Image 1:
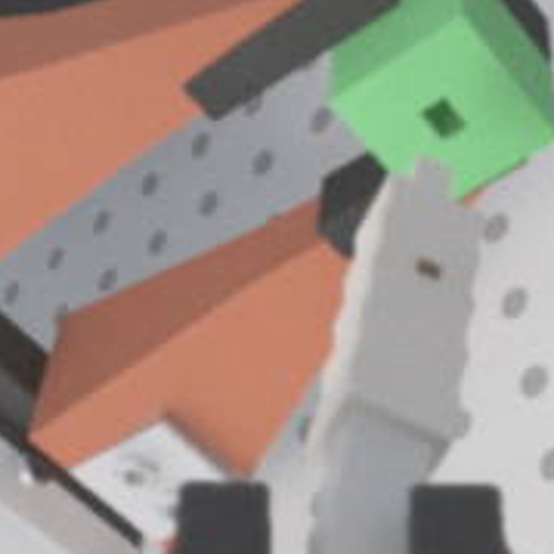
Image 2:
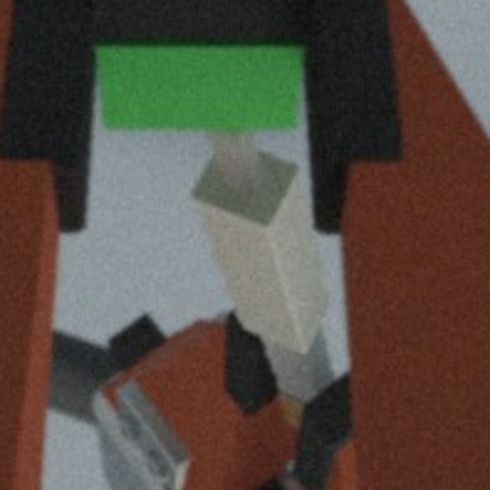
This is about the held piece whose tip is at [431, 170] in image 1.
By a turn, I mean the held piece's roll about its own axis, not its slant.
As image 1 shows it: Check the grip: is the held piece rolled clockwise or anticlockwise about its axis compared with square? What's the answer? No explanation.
Clockwise
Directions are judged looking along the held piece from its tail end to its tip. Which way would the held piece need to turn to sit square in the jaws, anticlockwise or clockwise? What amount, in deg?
25° anticlockwise
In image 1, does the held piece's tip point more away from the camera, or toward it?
Away
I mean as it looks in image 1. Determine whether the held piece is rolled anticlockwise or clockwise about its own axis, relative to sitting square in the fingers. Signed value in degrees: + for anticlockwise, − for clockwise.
-25
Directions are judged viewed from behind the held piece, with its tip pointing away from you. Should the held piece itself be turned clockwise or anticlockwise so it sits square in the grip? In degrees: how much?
25° anticlockwise
